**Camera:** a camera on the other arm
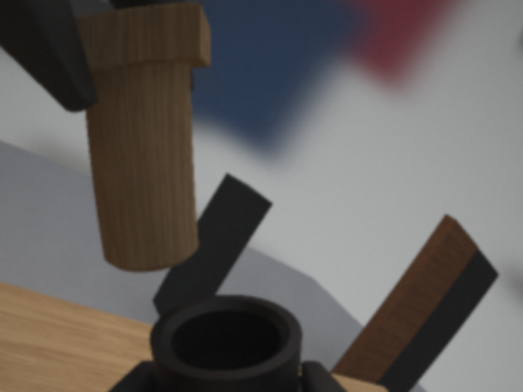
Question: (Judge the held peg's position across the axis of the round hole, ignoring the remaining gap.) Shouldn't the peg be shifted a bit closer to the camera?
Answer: Yes

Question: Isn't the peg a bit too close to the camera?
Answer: No

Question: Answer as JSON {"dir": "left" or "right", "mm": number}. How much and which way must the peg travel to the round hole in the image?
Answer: {"dir": "right", "mm": 17}

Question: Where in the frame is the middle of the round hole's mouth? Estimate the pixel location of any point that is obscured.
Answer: (225, 330)

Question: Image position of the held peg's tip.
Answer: (151, 255)

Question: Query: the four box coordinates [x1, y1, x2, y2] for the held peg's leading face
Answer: [112, 241, 191, 272]

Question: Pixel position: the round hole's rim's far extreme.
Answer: (219, 303)

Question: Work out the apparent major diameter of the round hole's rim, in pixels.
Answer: 112 px

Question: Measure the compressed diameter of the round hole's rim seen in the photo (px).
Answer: 61 px

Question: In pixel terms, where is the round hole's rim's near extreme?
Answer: (233, 364)

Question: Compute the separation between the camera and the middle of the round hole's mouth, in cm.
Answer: 9.6 cm

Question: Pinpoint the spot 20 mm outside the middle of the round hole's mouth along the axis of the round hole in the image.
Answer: (222, 250)

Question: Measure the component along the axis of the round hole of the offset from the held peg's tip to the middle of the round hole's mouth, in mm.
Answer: 10 mm

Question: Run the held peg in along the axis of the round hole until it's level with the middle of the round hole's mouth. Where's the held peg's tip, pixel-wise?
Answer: (155, 290)

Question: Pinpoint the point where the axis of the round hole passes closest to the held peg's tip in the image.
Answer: (223, 290)

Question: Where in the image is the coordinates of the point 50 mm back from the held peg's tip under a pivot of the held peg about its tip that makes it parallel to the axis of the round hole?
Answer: (136, 65)

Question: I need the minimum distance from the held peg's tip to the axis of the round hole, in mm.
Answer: 30 mm
